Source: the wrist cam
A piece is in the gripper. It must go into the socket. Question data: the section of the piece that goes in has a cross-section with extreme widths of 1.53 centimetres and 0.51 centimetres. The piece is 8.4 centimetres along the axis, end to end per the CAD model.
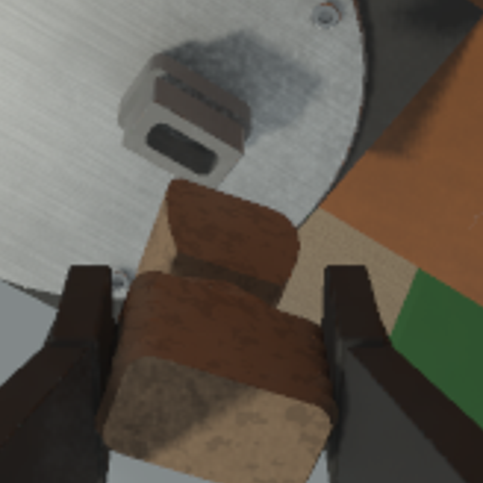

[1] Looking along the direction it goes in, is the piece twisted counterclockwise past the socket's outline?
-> Yes.
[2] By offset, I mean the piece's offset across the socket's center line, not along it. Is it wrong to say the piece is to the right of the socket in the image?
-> No
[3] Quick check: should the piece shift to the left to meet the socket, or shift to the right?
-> It should shift to the left.
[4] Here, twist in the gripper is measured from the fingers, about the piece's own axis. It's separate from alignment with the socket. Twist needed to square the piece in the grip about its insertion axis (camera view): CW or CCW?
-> CCW
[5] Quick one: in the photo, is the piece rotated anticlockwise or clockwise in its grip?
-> It's rotated clockwise in its grip.
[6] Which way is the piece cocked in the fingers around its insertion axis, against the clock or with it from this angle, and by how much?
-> With the clock, 20°
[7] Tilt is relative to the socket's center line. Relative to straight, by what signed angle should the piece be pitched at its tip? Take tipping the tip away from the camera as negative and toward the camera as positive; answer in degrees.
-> +11°
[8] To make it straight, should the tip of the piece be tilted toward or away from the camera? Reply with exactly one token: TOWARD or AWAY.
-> TOWARD
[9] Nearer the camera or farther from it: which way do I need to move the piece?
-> Farther from it.
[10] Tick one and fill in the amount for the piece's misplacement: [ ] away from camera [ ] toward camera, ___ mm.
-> Toward camera, 2 mm
